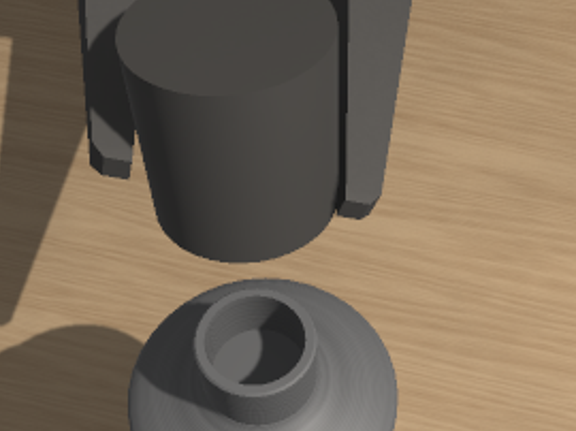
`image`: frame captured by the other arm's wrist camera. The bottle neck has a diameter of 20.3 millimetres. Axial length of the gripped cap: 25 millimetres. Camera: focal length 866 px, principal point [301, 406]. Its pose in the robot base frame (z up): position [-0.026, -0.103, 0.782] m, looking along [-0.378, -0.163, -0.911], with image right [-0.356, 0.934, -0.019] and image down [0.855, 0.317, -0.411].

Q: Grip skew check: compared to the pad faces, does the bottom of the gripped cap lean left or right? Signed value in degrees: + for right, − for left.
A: 18
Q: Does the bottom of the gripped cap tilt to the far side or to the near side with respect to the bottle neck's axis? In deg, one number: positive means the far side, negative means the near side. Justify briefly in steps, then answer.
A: If it were straight, the gripped cap would be seen about 38° from end-on
It's seen about 48° from end-on
Its top leans 48 - 38 = 10° to the far side, so its bottom points to the near side
Final answer: -10
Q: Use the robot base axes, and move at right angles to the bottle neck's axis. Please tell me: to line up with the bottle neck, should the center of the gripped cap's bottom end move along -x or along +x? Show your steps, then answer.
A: Move right ≈ -1.5 mm, along [-0.48, 0.88, 0.00]
Move to the far side ≈ -5.9 mm, along [-0.88, -0.48, 0.00]
x: -1.5 × -0.48 + -5.9 × -0.88 = 5.9 mm
Final answer: +x
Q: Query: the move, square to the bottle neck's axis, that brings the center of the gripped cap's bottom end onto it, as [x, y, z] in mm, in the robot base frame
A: [5.9, 1.5, 0.0]
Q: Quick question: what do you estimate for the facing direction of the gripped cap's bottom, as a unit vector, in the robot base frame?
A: [0.16, 0.08, -0.98]
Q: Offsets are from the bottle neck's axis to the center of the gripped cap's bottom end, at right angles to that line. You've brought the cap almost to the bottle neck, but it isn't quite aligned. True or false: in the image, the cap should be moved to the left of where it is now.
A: True
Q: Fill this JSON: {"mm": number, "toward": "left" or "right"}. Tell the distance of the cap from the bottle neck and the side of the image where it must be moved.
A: {"mm": 1.5, "toward": "left"}
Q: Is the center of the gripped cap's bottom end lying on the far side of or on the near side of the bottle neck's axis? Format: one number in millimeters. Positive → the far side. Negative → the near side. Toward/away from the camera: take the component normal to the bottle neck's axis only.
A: 5.9
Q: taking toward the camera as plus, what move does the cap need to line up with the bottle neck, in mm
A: +5.9 mm
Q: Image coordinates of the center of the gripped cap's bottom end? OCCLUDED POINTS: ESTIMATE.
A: [246, 197]
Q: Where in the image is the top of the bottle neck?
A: [254, 339]
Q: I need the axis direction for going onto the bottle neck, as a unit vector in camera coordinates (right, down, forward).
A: [0.02, 0.41, 0.91]
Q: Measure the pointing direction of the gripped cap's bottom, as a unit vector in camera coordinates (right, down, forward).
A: [0.04, 0.57, 0.82]
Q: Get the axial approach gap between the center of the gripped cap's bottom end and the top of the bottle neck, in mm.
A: 28.8
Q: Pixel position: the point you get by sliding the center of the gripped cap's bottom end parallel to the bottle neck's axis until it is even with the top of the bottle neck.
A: [259, 307]
